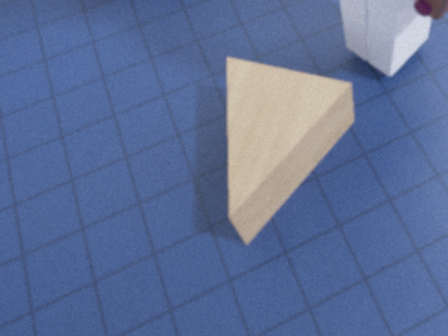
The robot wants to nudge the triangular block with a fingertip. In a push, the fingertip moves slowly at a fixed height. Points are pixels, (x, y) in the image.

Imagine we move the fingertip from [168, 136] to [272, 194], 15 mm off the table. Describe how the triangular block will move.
It slides, and turns counterclockwise by about 45° (seen from above).
